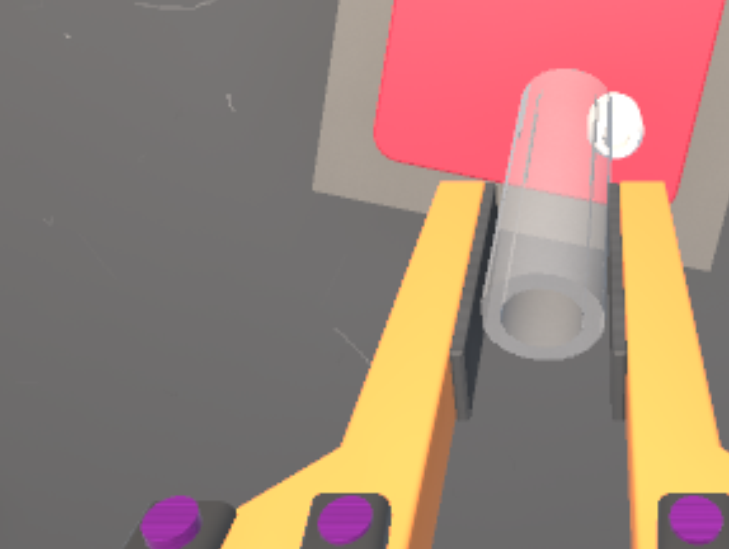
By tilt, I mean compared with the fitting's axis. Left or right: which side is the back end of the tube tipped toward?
Left
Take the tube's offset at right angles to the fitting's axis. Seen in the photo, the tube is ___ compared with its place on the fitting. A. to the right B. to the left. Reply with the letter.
B
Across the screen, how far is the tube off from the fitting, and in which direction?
8.8 mm to the left
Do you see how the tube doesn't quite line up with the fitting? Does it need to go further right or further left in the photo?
It needs to go further right.
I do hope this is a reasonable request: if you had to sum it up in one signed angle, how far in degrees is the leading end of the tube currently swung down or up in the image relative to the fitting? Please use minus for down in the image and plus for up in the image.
+22°
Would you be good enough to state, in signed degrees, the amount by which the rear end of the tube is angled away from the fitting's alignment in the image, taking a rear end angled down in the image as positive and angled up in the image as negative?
+22°
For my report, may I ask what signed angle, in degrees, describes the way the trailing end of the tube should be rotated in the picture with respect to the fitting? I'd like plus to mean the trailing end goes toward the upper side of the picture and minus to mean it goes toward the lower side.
+22°
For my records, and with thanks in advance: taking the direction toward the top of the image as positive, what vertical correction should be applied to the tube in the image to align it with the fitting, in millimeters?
-6.6 mm
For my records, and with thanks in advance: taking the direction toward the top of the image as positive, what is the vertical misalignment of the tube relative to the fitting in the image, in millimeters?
+6.6 mm
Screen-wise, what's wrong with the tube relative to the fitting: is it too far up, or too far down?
It's too far up on the screen.
